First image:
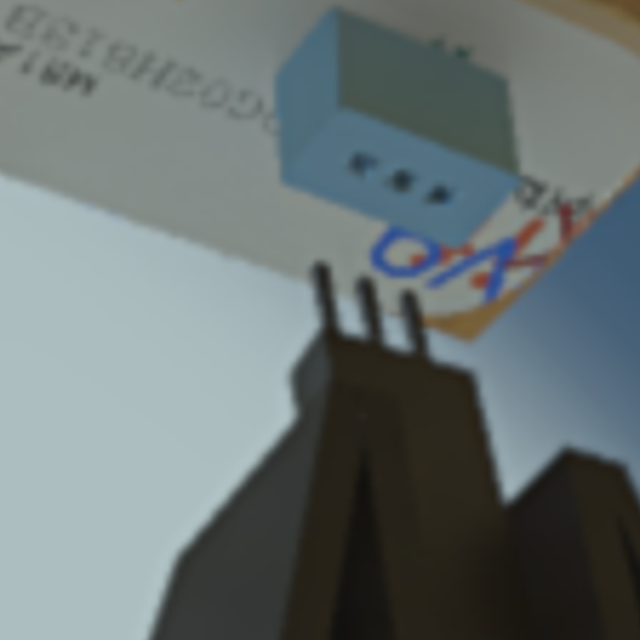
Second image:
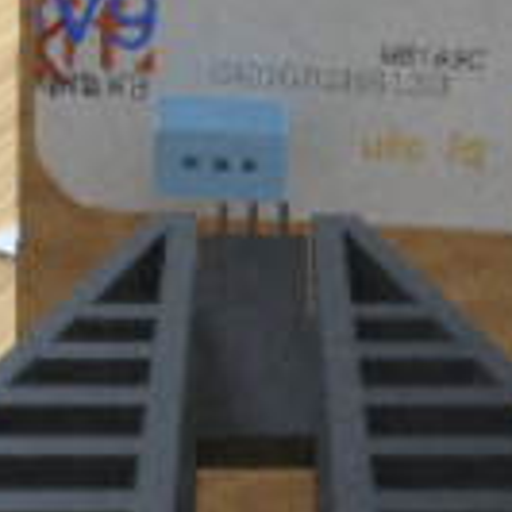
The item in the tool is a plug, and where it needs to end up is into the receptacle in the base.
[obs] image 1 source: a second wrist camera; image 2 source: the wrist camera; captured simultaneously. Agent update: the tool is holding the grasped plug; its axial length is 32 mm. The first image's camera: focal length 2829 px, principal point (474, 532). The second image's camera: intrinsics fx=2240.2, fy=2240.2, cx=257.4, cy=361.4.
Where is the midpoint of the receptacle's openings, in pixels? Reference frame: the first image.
(401, 181)
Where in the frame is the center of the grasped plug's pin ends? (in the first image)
(363, 281)
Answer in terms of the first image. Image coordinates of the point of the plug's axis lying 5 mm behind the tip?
(377, 347)
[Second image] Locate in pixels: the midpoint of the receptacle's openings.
(219, 165)
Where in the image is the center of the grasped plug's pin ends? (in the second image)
(253, 206)
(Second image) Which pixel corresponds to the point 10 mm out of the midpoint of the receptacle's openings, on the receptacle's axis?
(218, 215)
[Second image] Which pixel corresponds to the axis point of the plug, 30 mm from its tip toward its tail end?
(256, 433)
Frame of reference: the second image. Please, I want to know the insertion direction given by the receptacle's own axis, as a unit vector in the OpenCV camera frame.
[0.00, -0.49, 0.87]
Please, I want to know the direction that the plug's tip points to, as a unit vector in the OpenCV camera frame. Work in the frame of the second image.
[-0.01, -0.61, 0.79]
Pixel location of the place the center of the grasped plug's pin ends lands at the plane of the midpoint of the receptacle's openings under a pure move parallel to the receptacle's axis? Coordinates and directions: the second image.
(253, 166)
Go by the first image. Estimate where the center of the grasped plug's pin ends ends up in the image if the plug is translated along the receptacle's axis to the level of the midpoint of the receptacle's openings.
(353, 164)
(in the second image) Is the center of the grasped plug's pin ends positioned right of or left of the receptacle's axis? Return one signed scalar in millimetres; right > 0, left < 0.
3
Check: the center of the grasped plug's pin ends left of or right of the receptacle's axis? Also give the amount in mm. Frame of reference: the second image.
Right, 3 mm
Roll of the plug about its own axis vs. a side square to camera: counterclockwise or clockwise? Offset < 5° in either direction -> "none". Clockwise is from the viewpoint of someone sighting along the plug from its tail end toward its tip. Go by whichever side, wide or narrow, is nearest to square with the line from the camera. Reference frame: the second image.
none
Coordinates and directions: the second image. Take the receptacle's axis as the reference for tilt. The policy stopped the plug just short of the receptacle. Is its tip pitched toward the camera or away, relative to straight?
Its tip is pitched toward the camera.
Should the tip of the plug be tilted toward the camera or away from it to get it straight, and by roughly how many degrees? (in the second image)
Away from the camera, 8°
